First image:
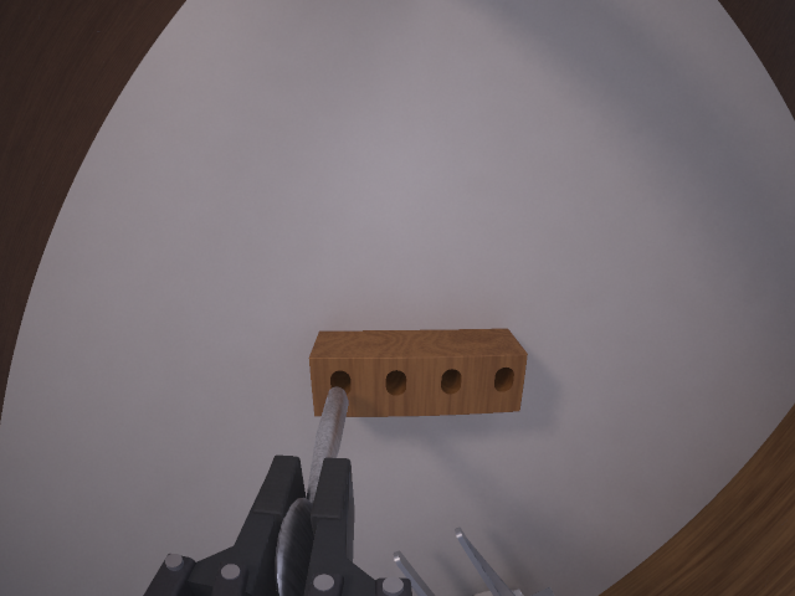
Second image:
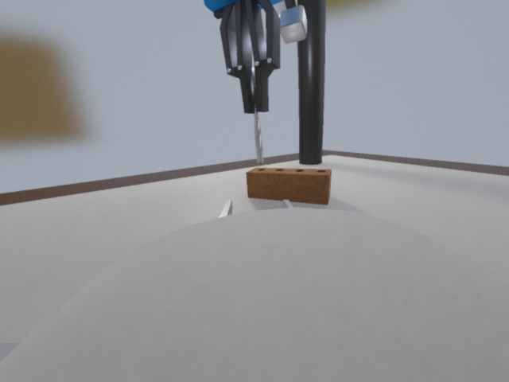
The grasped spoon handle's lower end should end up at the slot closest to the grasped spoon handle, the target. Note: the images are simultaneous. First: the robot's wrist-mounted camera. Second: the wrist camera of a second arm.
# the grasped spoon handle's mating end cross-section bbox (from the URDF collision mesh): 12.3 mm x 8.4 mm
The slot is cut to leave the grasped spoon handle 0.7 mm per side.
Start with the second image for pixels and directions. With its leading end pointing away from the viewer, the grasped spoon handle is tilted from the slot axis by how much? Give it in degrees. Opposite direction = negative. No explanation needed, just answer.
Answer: -1
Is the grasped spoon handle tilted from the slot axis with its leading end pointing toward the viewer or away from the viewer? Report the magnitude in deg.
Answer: toward, 1°
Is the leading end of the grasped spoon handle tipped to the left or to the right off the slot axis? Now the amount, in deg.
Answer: right, 2°
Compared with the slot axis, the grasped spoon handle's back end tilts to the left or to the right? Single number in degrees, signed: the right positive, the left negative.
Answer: -2
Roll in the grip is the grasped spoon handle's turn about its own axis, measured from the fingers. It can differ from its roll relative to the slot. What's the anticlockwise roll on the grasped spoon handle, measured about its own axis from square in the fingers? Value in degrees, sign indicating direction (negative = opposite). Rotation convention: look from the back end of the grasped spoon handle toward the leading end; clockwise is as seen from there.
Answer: 12
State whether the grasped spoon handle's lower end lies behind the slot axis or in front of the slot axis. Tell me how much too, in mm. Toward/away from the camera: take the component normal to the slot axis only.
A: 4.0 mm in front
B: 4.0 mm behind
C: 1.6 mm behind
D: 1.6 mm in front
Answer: D
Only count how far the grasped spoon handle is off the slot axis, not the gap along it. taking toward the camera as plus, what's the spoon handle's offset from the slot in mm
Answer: +1.6 mm
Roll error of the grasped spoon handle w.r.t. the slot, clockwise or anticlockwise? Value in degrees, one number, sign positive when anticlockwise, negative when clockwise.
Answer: 12
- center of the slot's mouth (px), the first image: (340, 383)
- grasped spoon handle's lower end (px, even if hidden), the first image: (339, 394)
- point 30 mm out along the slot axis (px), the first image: (334, 416)
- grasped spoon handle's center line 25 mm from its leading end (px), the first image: (332, 423)
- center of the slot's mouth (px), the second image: (261, 169)
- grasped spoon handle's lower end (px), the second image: (260, 164)
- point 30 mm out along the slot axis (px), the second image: (260, 147)
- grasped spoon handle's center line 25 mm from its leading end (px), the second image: (259, 145)
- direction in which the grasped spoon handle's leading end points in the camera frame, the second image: [0.09, 0.95, 0.30]
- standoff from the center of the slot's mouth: 7.5 mm
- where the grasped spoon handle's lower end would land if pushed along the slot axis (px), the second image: (260, 169)
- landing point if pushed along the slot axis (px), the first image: (340, 386)
